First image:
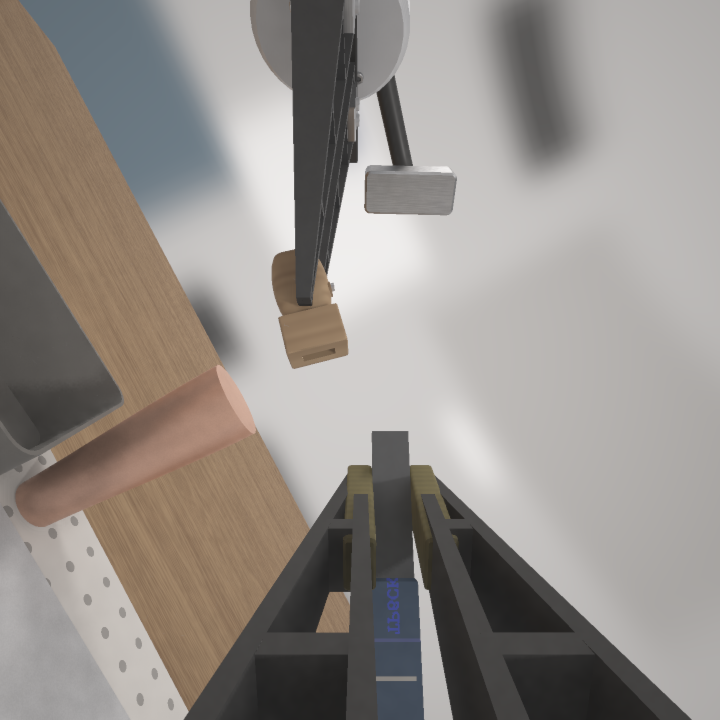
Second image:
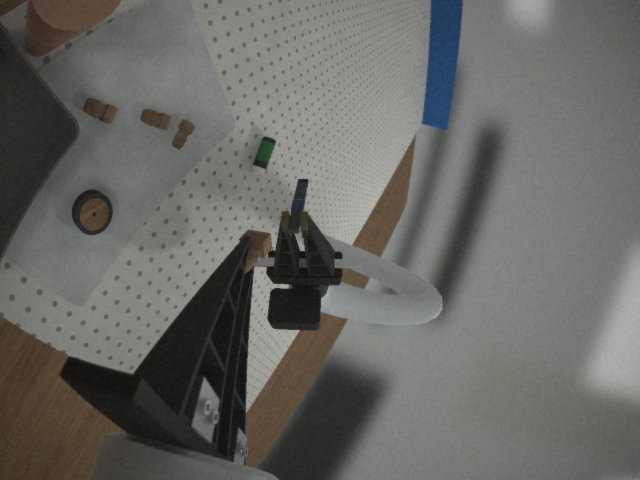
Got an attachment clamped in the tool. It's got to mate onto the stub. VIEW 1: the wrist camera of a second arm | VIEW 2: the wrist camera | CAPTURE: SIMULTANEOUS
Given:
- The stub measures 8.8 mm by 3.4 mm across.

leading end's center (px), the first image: (319,354)
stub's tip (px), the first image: (389,432)
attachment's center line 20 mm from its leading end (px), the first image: (303,296)
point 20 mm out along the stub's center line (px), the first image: (387,356)
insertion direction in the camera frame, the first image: [0.00, 0.93, -0.37]
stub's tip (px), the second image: (292,231)
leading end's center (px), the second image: (260,238)
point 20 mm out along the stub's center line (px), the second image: (289,247)
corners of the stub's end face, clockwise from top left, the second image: (287,229), (298,229), (298,233), (287,233)
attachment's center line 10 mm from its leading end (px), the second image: (253,246)
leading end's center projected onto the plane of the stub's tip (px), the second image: (266,220)
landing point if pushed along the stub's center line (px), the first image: (315,439)
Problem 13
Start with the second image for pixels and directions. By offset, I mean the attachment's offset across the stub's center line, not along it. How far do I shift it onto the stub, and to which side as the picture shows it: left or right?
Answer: 21.0 mm to the right
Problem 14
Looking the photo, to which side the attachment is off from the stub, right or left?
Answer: Left
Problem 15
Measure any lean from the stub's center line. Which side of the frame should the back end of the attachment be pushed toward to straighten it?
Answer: Right
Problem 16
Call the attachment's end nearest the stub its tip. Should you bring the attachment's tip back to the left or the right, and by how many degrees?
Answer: The left, 15°
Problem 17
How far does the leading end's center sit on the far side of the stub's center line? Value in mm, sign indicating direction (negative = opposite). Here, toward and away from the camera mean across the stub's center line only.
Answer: -3.3
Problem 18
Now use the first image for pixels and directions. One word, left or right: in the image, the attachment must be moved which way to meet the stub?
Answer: right
